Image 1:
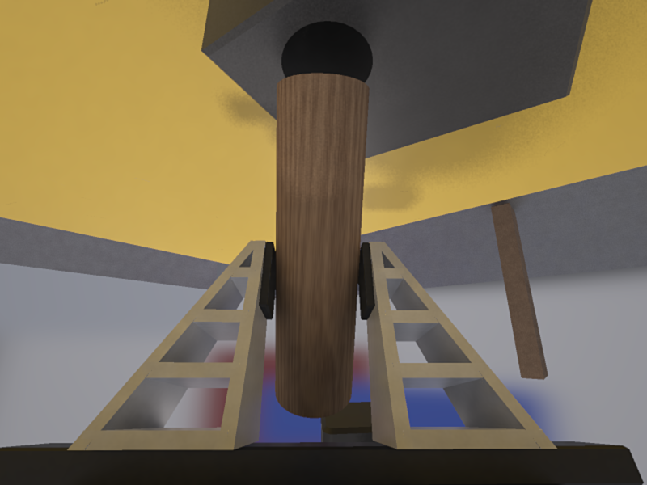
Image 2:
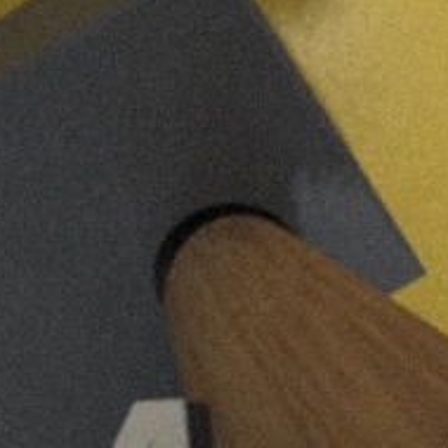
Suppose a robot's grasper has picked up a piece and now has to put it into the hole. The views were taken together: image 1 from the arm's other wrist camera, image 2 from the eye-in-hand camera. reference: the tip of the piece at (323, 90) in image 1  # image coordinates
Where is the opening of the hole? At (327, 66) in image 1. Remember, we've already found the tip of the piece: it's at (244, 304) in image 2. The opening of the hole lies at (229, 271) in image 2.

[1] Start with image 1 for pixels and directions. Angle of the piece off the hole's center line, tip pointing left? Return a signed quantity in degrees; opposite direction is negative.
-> -2

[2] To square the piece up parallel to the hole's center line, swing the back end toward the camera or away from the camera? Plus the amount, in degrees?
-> toward, 28°

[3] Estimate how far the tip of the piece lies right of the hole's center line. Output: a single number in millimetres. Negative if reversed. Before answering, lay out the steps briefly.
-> Tip at (323, 90), hole at (327, 66)
Gap along the axis ≈ 7.1 mm
Pushed straight in, it lands at (323, 68)
Its miss has a component of 3.8 px left
Scale that way ≈ 3.89 px/mm
Offset = 3.8 / 3.89 = 1.0 mm
=> -1.0

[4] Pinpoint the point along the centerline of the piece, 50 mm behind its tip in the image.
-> (317, 280)

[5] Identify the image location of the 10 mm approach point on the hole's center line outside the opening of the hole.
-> (327, 97)

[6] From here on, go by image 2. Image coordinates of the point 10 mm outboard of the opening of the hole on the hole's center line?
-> (241, 324)

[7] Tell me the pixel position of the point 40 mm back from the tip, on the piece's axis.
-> (333, 425)

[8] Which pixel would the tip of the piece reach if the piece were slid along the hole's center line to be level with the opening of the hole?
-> (235, 268)
